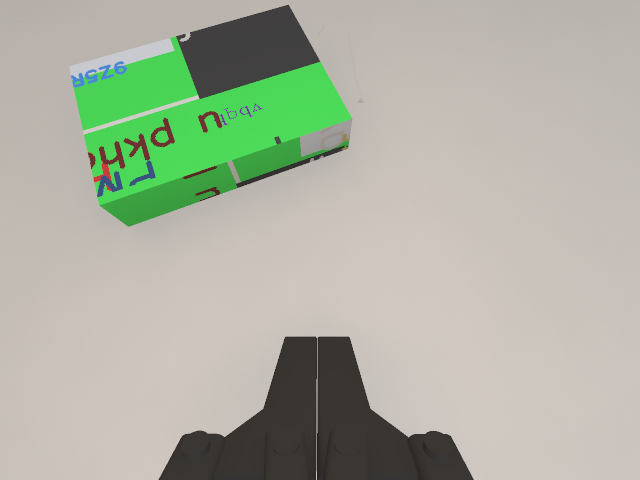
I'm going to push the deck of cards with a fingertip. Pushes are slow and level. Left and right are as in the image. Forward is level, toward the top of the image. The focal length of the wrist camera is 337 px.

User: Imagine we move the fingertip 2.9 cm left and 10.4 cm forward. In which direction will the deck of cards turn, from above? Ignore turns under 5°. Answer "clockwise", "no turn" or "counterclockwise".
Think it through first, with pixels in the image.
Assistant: The push goes from [317, 370] to [242, 81].
In the image, it goes mostly up.
The center of mass is at [213, 109].
The push's line passes right of the center of mass.
Pushing up, right of the center of mass, turns it counterclockwise.
Answer: counterclockwise

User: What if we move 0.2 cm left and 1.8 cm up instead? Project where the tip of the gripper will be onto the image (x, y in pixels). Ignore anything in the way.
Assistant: [307, 371]

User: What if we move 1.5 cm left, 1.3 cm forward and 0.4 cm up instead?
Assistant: [263, 320]
